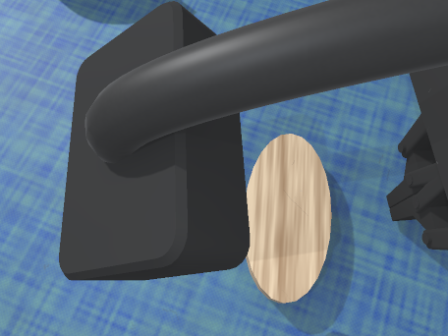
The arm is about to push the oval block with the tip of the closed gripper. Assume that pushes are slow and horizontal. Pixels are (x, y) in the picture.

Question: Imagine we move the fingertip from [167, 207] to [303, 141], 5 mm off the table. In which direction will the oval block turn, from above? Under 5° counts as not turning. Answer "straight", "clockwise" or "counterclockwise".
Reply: clockwise
